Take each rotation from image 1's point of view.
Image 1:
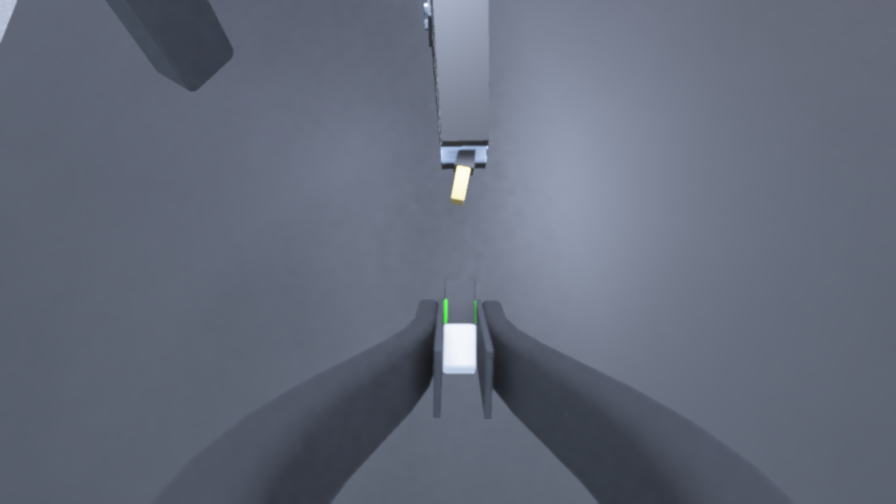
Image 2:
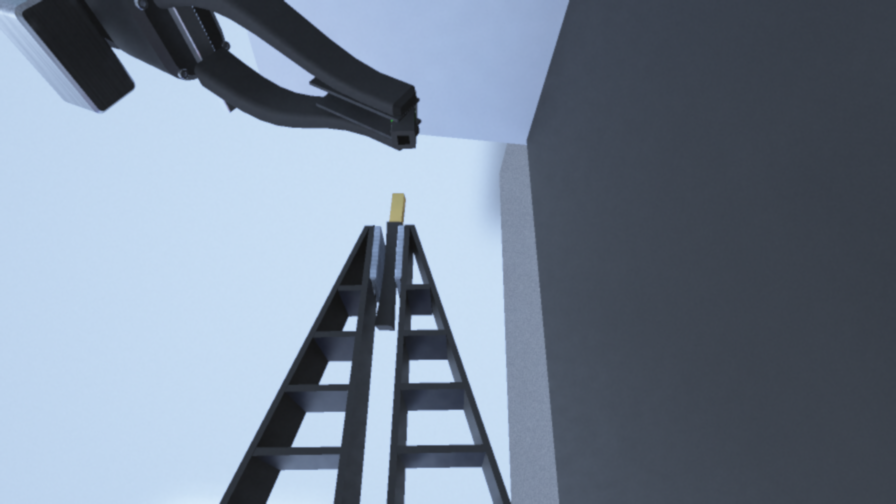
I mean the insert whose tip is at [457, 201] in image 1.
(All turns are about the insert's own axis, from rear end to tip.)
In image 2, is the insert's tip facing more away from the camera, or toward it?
away
